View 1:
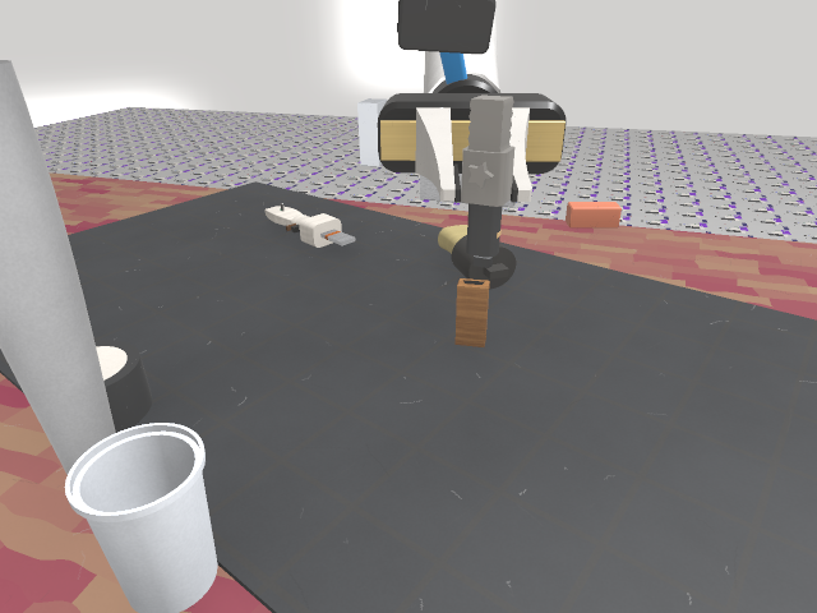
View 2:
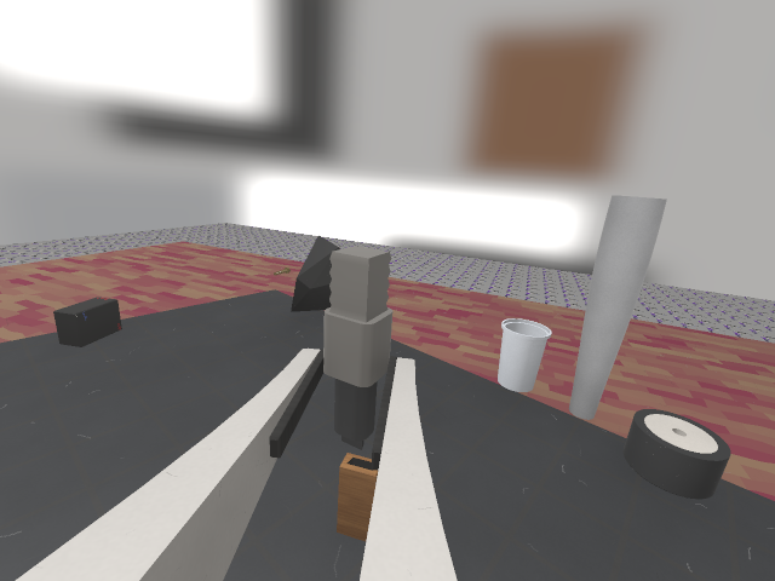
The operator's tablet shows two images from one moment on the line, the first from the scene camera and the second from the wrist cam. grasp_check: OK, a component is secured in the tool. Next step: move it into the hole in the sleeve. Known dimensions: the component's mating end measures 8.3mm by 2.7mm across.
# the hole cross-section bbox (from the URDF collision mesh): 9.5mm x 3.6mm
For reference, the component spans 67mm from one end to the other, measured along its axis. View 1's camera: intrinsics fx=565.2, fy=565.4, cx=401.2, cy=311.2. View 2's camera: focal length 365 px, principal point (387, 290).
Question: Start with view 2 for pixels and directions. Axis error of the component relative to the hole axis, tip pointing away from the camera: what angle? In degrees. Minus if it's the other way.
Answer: 1
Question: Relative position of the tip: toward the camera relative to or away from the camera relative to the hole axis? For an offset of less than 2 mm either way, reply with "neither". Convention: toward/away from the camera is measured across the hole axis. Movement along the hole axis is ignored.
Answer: neither
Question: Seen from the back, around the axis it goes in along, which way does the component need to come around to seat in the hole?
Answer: Counterclockwise
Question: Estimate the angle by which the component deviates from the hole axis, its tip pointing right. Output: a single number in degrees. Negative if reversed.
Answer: 1
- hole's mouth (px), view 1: (473, 282)
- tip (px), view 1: (481, 265)
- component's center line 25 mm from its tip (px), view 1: (485, 208)
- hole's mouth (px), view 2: (361, 463)
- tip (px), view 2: (353, 443)
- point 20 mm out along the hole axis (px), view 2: (364, 413)
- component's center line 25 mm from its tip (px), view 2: (356, 379)
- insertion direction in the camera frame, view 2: [-0.07, 0.95, 0.29]
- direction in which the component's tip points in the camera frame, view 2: [-0.06, 0.95, 0.31]
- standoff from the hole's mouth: 8 mm
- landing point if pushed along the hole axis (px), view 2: (352, 462)
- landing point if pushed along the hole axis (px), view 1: (480, 282)
